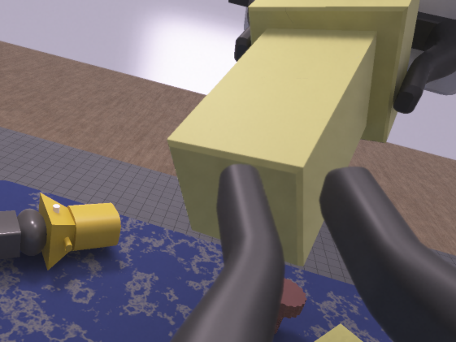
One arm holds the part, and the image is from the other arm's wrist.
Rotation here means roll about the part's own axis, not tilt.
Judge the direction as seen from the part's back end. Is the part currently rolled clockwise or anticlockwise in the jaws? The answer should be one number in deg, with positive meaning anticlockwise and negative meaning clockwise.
-13
